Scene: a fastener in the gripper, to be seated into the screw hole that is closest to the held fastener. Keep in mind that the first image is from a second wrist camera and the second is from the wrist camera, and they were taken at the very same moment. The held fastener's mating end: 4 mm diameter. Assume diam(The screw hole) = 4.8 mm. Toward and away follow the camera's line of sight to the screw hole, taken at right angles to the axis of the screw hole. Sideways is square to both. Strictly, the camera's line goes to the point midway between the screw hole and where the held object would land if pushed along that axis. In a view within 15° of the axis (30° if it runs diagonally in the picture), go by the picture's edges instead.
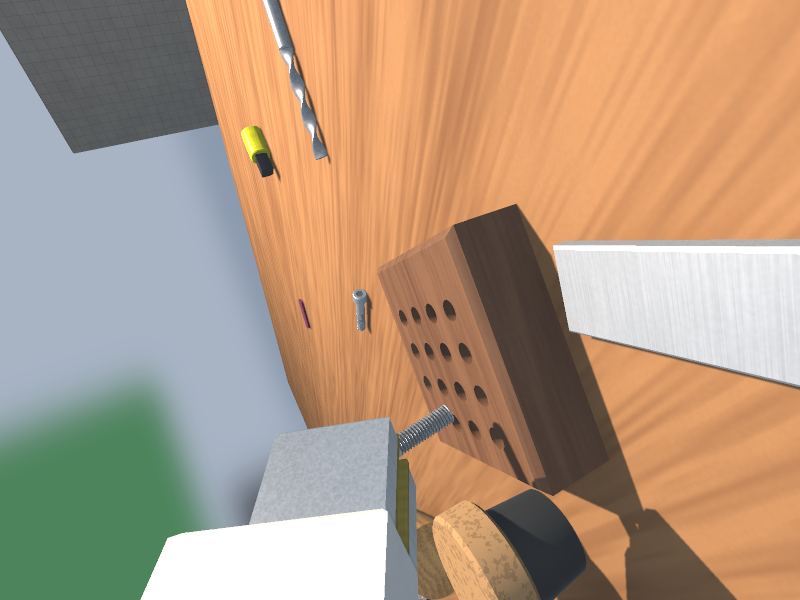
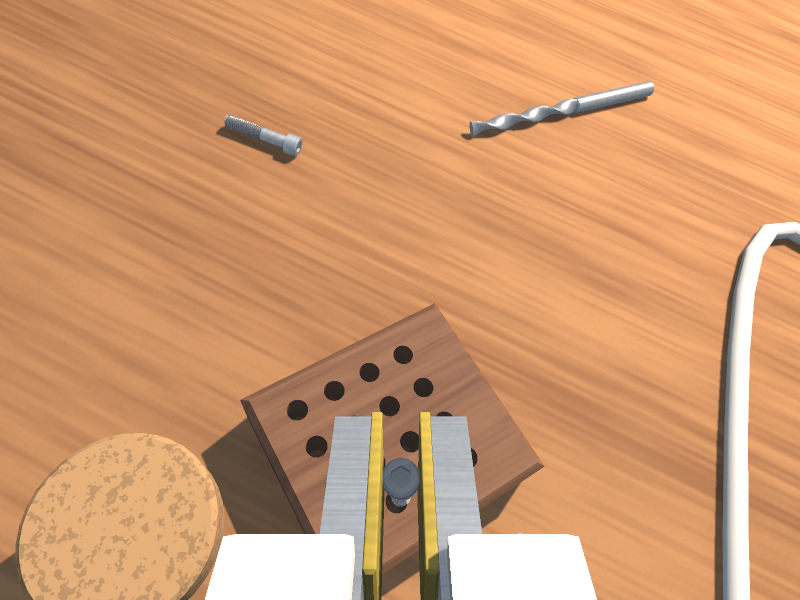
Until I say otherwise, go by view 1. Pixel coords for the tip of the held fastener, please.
[448, 412]
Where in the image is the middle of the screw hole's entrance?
[481, 396]
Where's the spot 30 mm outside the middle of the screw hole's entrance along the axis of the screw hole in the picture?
[345, 465]
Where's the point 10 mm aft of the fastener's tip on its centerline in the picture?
[406, 440]
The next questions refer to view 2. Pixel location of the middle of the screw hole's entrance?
[396, 501]
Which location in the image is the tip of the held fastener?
[400, 496]
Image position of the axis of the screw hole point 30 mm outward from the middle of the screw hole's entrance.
[418, 476]
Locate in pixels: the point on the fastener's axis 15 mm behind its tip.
[400, 485]
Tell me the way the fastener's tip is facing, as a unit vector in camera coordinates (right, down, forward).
[0.00, 0.44, 0.90]
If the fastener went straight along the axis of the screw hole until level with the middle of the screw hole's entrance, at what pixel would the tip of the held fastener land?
[396, 501]
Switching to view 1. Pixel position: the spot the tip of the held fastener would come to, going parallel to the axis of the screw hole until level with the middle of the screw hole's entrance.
[481, 396]
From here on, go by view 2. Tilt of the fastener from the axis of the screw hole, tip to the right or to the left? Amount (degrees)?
7 degrees right
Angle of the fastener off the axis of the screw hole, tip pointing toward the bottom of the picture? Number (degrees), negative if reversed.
-1
